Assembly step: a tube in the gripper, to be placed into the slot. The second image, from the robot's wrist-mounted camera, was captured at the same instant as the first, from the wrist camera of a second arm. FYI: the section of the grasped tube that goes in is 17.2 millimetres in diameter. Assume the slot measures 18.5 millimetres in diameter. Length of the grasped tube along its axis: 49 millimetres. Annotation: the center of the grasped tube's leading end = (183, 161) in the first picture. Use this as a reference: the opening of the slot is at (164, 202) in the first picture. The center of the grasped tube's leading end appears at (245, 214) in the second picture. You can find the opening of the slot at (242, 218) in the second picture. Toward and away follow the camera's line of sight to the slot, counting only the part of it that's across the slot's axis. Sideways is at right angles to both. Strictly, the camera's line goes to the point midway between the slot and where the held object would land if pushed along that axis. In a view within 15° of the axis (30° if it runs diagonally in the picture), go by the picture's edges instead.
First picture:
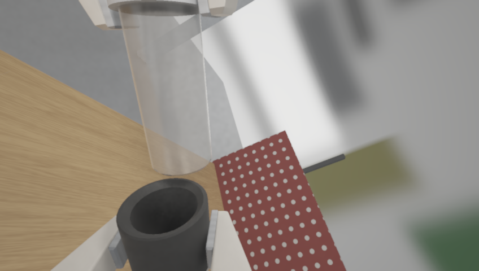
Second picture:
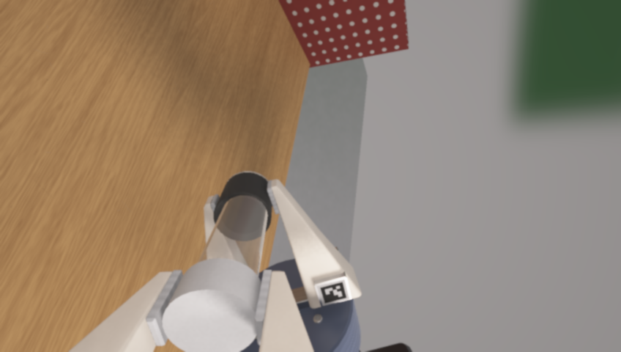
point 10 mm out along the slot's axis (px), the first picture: (158, 173)
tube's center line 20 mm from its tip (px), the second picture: (235, 245)
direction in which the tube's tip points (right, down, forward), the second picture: [-0.07, -0.37, 0.92]
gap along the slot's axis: 9.6 mm
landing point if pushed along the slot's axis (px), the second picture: (248, 202)
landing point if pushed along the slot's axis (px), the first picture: (186, 187)
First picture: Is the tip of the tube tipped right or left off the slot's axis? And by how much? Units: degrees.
1 deg right
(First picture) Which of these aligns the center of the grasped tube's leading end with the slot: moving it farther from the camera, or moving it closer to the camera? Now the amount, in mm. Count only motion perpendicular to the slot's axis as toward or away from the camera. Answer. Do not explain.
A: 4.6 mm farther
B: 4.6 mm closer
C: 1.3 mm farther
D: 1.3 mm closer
B
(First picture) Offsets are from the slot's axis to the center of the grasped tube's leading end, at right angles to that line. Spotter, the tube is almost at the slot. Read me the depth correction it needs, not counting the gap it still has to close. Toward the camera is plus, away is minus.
+4.6 mm
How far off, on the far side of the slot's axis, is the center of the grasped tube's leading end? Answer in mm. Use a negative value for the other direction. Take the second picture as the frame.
-8.2
